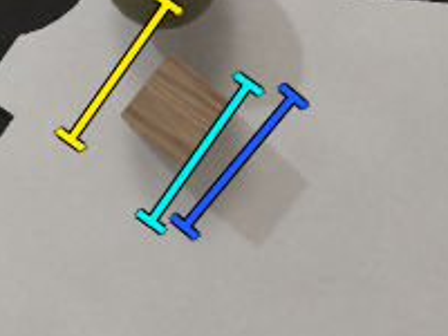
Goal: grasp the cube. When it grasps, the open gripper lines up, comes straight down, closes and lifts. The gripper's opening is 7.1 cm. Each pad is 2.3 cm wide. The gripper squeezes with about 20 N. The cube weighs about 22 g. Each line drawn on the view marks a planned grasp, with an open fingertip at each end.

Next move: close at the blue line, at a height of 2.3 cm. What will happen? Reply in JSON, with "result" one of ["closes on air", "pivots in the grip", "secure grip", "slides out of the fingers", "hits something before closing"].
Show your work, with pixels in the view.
Open fingertips: (184, 226) and (293, 96)
Way in: clear.
Between the pads: nothing. They close 0.5 cm to the side of it.
Answer: {"result": "closes on air"}
